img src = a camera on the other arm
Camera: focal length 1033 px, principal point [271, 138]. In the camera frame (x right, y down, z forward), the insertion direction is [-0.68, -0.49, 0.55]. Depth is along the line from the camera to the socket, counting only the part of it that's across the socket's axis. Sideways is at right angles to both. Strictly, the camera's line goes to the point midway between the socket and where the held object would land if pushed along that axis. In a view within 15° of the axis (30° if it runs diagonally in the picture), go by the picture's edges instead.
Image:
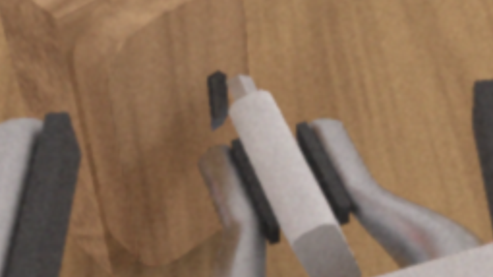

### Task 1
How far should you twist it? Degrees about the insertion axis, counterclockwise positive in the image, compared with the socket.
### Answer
-19

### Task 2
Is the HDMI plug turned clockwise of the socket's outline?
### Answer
No.

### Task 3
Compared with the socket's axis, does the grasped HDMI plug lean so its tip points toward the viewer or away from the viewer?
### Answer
Away

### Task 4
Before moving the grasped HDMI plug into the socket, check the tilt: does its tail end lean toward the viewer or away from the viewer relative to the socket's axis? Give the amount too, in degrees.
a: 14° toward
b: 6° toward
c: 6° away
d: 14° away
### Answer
a

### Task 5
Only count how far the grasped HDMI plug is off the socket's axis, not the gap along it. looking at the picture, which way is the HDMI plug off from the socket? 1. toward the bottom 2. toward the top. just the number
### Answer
2
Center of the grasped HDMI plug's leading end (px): [248, 98]
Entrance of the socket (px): [218, 99]
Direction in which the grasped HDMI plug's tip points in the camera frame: [-0.32, -0.65, 0.69]
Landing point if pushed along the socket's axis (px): [227, 83]
